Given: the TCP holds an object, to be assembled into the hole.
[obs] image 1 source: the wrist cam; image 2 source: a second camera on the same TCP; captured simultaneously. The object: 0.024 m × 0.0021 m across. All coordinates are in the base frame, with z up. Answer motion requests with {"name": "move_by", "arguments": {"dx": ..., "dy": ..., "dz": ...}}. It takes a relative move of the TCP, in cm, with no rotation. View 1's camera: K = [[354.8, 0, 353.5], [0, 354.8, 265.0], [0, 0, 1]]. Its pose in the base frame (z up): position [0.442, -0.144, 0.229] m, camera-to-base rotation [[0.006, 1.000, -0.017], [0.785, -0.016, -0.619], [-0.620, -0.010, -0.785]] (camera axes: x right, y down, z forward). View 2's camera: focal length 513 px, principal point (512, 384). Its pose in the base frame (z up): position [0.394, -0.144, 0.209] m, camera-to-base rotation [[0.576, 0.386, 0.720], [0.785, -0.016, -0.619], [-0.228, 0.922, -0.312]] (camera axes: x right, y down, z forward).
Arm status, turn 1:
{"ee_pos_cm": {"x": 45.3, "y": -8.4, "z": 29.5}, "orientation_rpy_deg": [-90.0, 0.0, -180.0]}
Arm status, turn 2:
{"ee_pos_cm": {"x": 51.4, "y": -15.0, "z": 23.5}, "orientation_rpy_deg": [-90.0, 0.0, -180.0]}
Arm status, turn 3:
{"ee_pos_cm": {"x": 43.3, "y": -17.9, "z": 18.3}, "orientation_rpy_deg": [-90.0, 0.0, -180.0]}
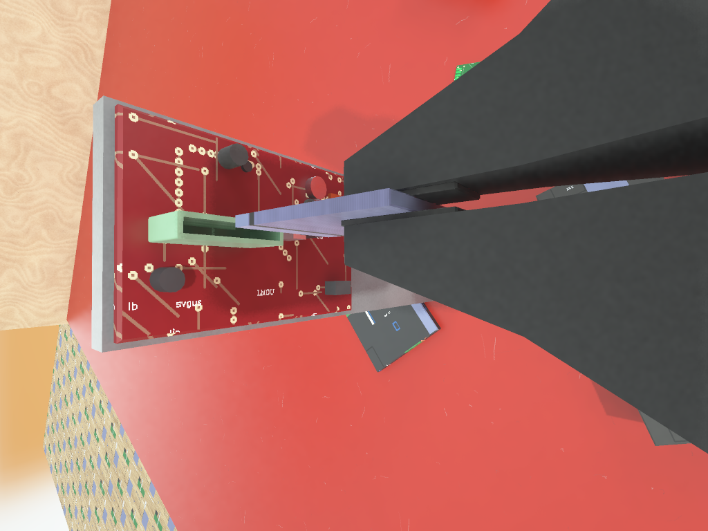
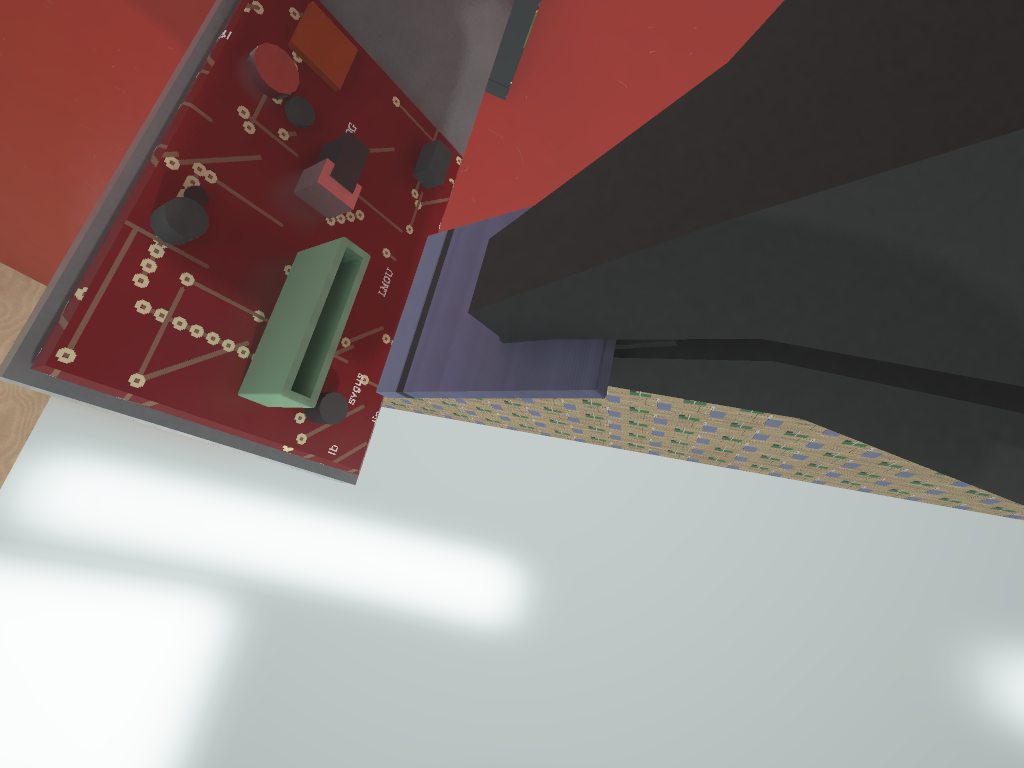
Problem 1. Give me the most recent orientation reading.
[-90.0, 0.0, -180.0]
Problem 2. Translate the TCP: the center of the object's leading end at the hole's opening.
{"name": "move_by", "arguments": {"dx": -0.1, "dy": -1.8, "dz": 0.0}}
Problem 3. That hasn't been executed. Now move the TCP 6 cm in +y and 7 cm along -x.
{"name": "move_by", "arguments": {"dx": -7.0, "dy": 6.0, "dz": 0.0}}
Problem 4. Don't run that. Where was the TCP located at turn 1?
{"x": 45.3, "y": -8.4, "z": 29.5}
